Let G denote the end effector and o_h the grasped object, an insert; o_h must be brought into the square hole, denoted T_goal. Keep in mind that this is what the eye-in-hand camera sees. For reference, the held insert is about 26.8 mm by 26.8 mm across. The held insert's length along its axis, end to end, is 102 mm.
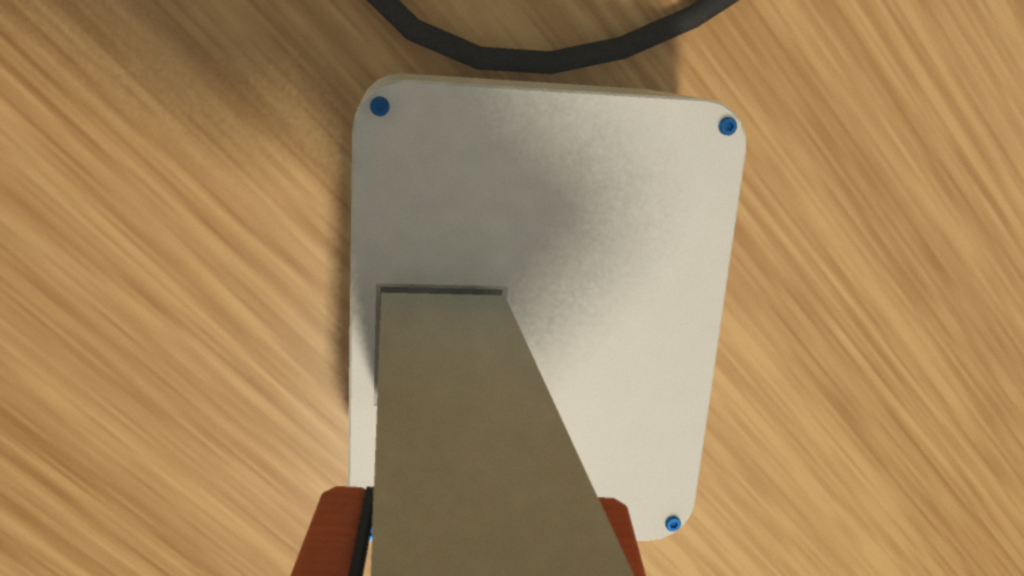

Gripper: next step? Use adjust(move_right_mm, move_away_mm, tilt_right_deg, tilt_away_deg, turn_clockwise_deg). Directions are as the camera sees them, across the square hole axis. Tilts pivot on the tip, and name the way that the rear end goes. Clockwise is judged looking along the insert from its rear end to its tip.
adjust(0.0, -0.1, 0, 0, 0)
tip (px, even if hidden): (441, 351)
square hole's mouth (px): (440, 346)
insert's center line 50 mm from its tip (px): (459, 459)
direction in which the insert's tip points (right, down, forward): [-0.14, -0.28, 0.95]
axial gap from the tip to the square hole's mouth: 2.5 mm
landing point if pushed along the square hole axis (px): (440, 347)
